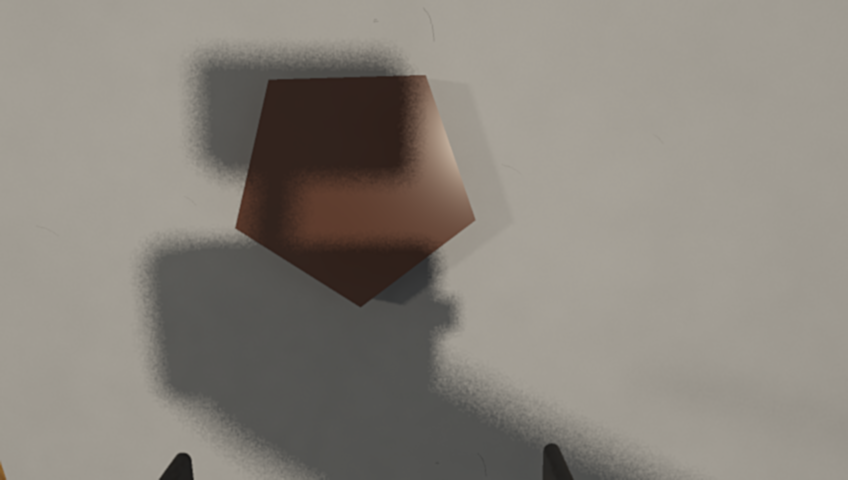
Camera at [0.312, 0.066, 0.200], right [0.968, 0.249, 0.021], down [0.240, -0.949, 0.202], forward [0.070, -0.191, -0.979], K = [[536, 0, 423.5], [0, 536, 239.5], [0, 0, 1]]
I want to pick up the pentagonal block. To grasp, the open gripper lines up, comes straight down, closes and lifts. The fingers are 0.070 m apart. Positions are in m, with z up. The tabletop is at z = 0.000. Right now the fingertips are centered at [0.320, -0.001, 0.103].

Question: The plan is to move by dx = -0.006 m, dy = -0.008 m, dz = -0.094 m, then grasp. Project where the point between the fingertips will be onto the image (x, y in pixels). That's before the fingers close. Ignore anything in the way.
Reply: [368, 327]

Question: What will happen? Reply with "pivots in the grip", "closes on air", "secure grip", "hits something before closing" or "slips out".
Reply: closes on air

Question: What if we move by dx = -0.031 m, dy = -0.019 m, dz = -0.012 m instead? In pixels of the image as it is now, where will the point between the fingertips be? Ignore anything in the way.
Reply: [221, 475]

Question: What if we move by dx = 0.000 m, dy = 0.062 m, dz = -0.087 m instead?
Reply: [431, 149]

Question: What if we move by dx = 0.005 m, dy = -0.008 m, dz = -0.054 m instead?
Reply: [393, 382]
